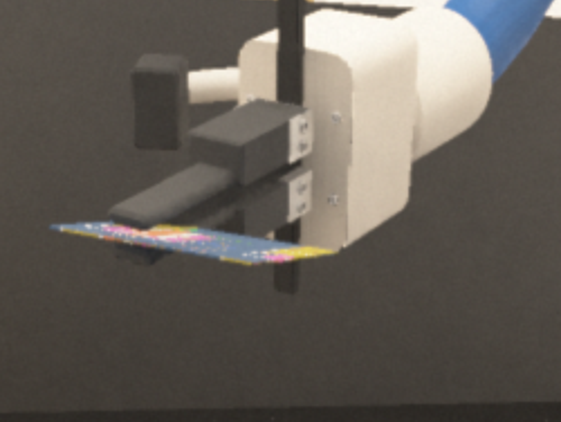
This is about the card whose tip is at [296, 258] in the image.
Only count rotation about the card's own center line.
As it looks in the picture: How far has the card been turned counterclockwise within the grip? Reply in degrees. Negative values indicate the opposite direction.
-17

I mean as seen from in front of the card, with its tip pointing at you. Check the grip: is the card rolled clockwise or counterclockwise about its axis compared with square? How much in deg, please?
clockwise, 17°
